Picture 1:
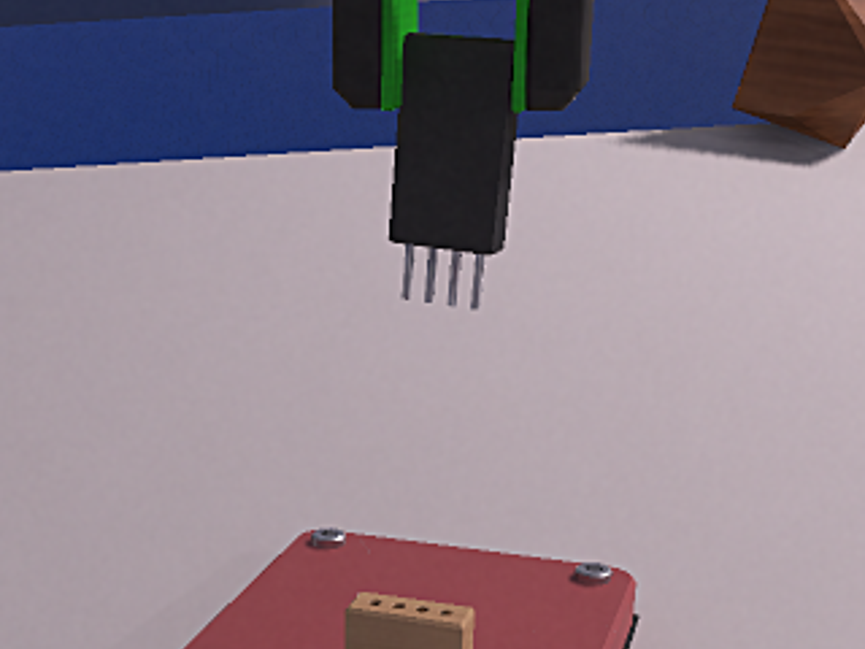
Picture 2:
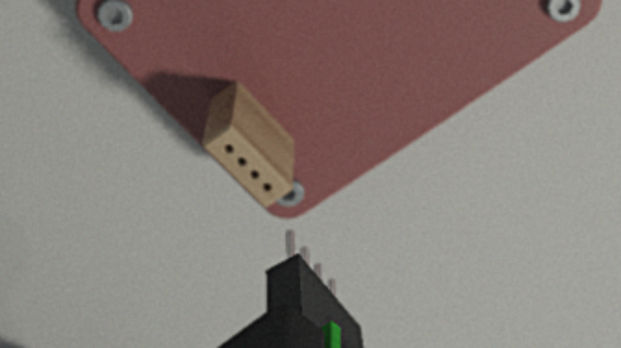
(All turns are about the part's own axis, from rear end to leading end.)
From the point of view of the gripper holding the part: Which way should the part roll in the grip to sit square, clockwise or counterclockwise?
Counterclockwise
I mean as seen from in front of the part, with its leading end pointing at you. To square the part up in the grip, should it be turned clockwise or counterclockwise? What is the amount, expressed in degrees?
12° clockwise
